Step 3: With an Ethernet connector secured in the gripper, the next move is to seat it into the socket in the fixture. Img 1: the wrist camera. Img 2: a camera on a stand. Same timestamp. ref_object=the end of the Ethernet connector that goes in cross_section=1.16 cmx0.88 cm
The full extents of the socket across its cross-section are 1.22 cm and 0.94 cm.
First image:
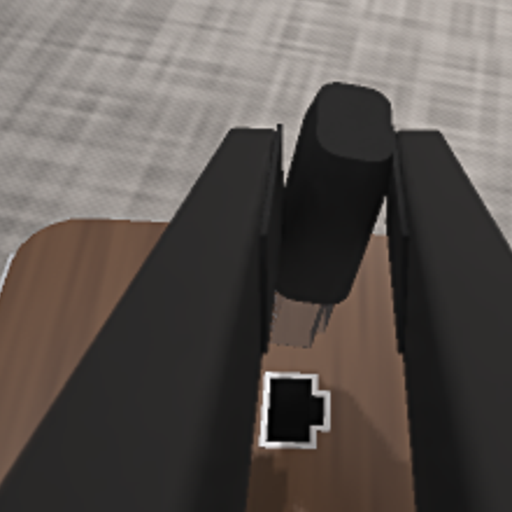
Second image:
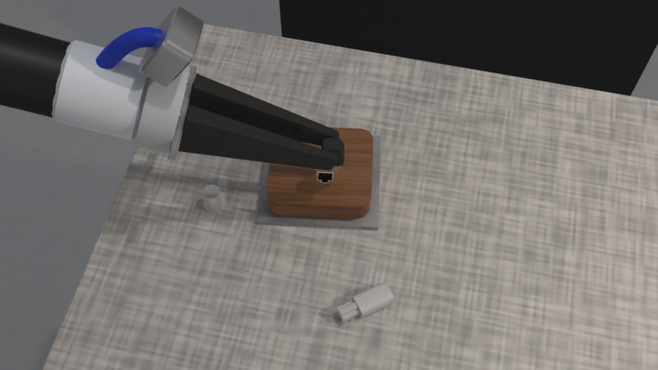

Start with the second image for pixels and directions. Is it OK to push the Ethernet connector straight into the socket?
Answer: No. Tilt the Ethernet connector's back end 7.9 deg away from the viewer, pivoting on its lower end. Shift the Ethernet connector 7.5 mm to the left. Then push it straight in.
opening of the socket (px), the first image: (289, 409)
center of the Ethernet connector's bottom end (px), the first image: (291, 317)
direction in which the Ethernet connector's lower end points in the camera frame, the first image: [-0.26, 0.76, 0.59]
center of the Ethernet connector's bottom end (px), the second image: (333, 166)
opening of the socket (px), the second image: (325, 176)
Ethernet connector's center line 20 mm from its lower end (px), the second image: (333, 156)
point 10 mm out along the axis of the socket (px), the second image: (325, 170)
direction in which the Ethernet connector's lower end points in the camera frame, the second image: [0.03, 0.40, 0.92]
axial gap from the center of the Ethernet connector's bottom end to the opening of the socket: 14.7 mm
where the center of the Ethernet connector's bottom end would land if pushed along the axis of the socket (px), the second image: (333, 176)
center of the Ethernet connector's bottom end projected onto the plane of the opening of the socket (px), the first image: (286, 371)
